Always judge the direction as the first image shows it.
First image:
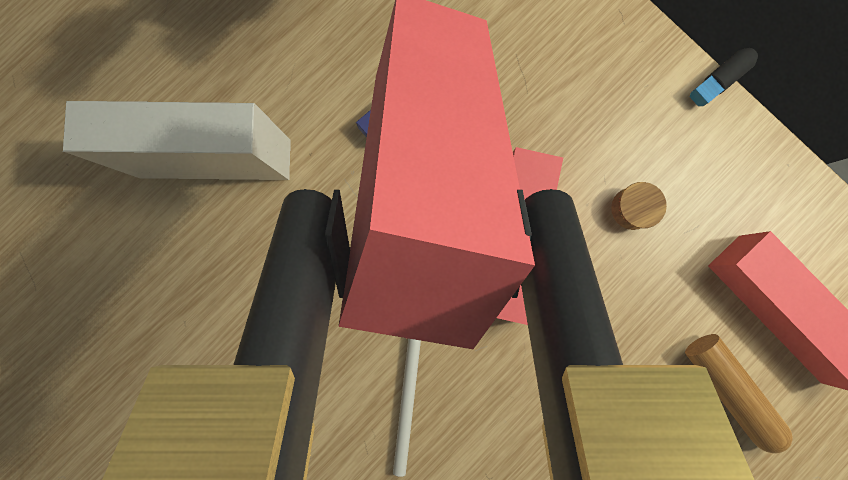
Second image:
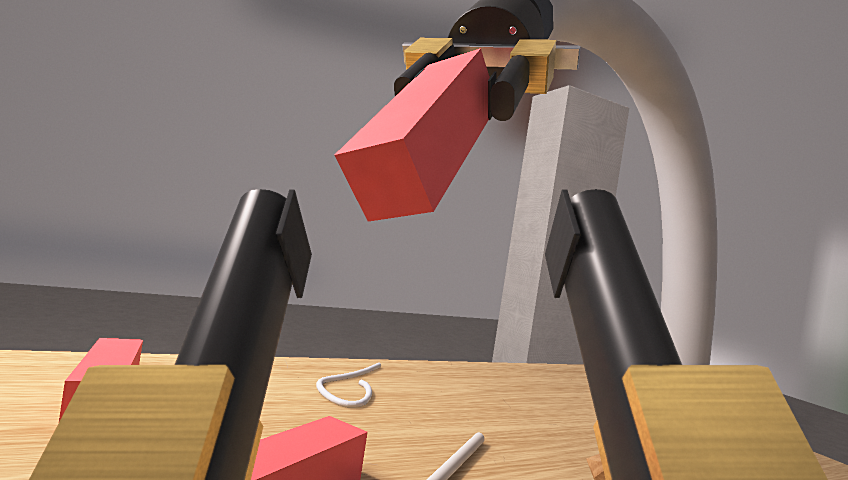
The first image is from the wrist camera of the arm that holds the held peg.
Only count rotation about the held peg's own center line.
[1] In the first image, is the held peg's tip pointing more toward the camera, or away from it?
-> Away
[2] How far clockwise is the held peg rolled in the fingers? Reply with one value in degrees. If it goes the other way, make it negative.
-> 18
